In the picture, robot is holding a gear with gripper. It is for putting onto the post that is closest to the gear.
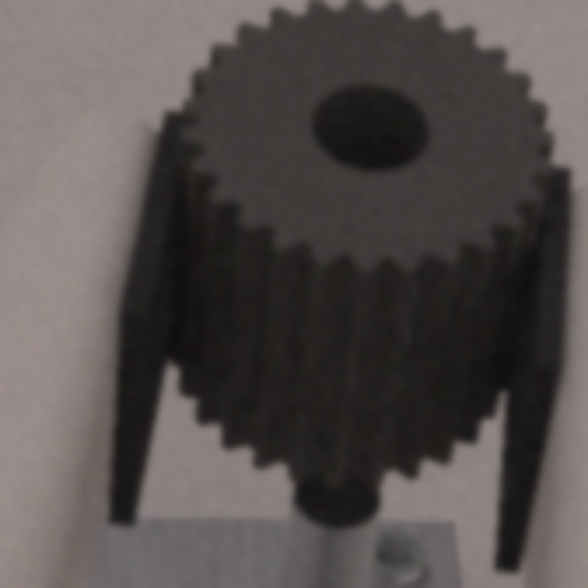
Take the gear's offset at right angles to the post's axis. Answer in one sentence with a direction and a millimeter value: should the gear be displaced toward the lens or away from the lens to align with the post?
It should be displaced 7.3 mm toward the lens.

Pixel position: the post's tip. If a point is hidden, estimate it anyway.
(337, 497)

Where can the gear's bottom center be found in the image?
(341, 352)

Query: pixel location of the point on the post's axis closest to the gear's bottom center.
(344, 440)

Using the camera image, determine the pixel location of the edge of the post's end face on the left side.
(292, 491)

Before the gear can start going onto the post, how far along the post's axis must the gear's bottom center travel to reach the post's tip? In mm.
4.5 mm

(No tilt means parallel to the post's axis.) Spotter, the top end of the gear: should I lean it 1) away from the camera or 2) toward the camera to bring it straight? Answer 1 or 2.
1

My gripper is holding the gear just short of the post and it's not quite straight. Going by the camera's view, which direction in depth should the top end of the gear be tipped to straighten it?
Away from the camera

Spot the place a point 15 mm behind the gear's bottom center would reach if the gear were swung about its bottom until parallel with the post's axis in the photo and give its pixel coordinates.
(367, 150)
